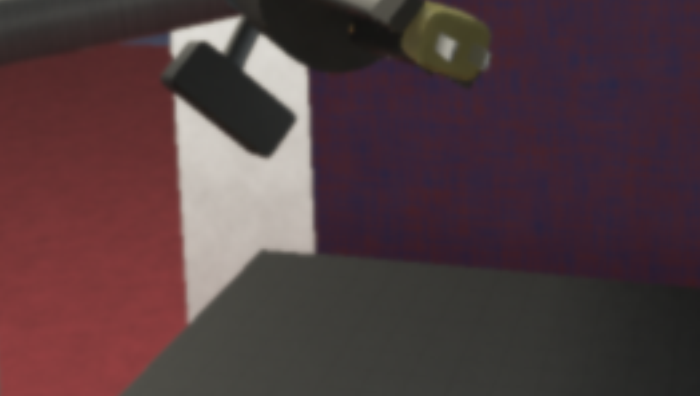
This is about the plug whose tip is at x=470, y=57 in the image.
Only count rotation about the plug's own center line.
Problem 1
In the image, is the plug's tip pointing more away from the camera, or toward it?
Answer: toward
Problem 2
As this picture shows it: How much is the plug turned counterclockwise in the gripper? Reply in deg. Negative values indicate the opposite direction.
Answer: 21
